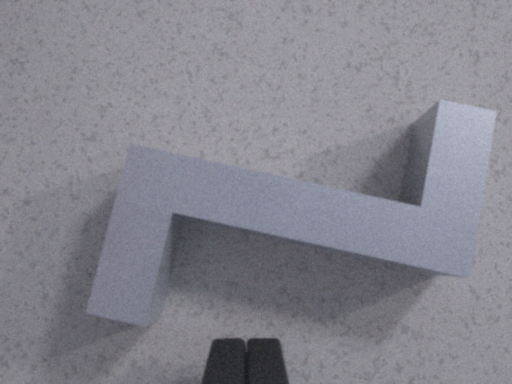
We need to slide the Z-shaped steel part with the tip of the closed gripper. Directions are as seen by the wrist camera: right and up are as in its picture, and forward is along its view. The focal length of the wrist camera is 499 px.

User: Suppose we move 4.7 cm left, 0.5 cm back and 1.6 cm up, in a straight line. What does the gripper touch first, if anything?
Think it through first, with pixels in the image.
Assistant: Path of the gripper's tip: (246, 368) to (76, 316)
Height above the table: 1.1 cm to 1.9 cm
After 1.9 cm, a finger hits the Z-shaped steel part at (147, 322).
Answer: The Z-shaped steel part

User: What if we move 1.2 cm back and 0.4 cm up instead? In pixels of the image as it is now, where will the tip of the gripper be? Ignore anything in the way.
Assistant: (245, 371)
